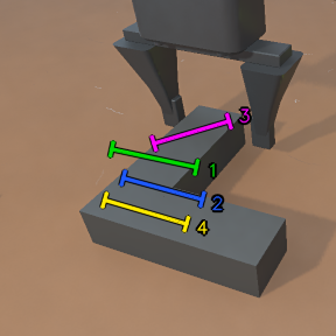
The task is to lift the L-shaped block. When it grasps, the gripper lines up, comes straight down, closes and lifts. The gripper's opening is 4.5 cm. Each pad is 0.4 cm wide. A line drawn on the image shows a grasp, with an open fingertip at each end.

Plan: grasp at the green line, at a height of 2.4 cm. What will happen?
The fingers miss it, and close on air.
